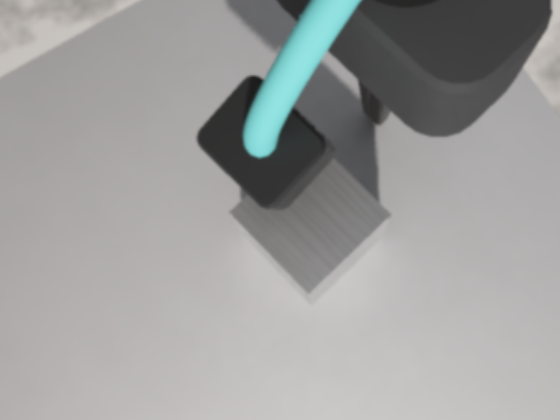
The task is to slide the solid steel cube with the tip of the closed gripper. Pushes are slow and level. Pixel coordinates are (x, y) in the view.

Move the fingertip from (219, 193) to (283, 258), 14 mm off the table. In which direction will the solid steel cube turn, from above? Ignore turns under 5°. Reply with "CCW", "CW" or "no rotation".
CCW
